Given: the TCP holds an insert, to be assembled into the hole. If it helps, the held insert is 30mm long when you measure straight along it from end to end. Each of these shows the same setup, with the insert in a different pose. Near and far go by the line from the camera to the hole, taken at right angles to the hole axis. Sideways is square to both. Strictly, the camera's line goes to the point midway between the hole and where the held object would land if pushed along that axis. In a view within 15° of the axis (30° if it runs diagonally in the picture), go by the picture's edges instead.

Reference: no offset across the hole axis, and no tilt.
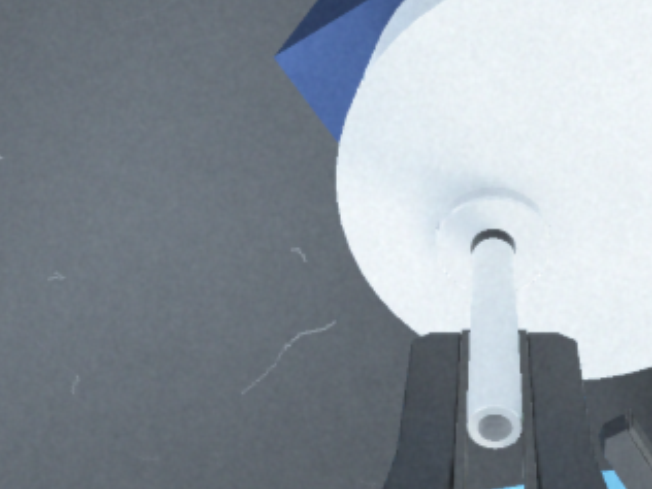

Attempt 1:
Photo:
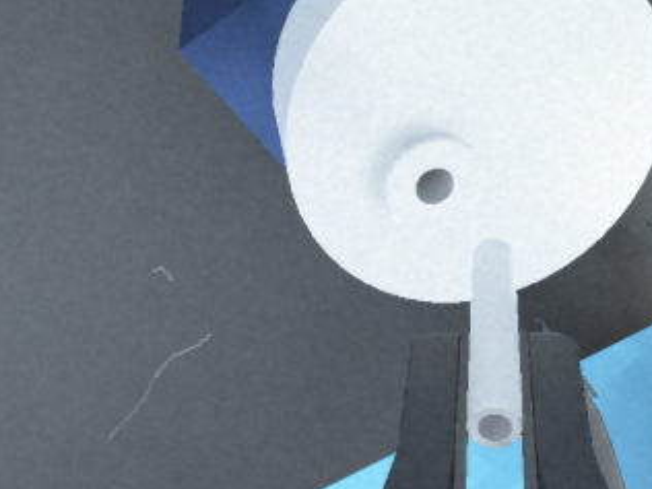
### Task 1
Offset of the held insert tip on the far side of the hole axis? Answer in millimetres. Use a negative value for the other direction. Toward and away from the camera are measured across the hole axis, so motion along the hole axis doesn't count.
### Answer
2.8

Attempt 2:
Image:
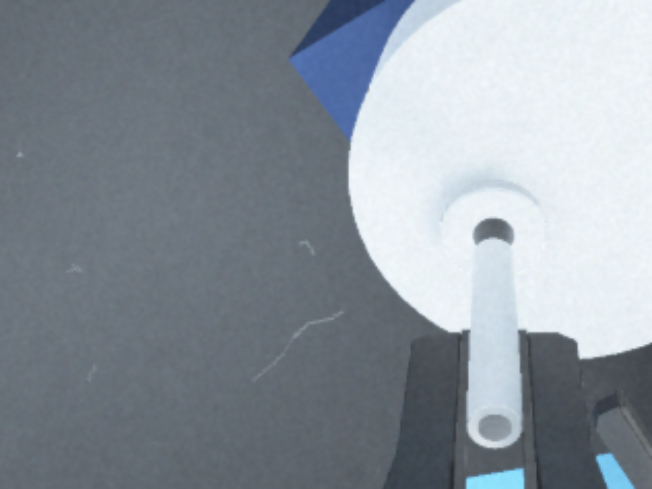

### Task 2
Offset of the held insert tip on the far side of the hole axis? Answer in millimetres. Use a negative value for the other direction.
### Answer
-3.7

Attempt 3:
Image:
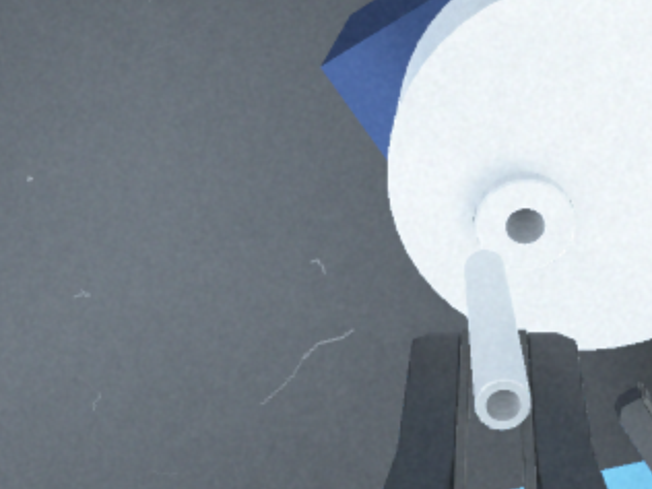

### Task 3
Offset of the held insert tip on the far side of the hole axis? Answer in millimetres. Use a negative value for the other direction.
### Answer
-3.5

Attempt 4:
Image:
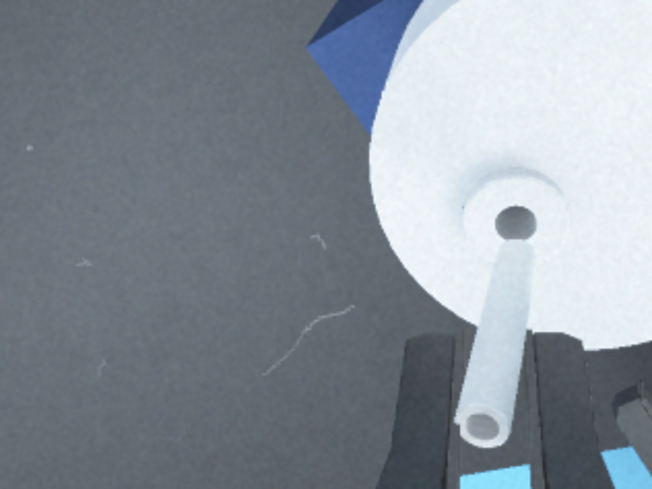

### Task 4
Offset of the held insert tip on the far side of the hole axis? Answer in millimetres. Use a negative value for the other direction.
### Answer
-1.3

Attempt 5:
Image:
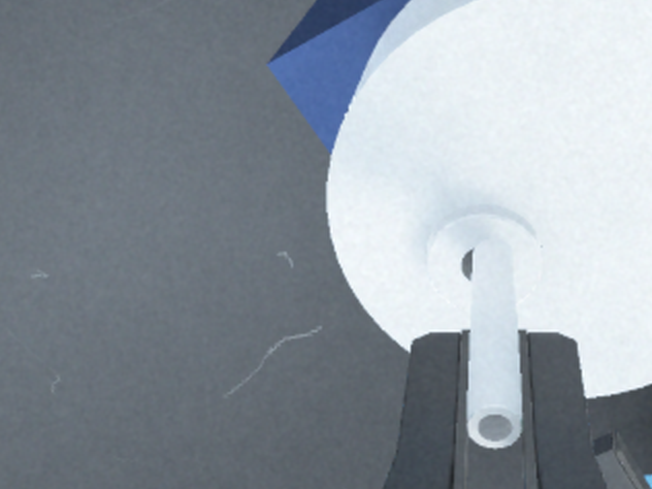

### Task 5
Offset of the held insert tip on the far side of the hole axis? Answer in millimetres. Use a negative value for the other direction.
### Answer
-1.9

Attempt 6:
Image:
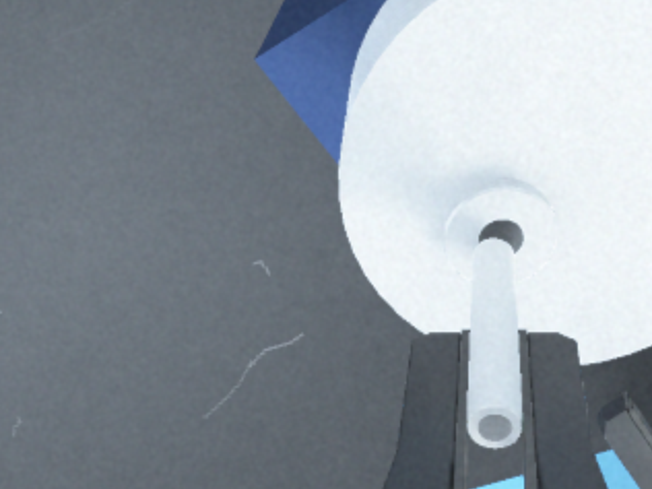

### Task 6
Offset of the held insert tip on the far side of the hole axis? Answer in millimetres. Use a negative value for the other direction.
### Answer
1.3
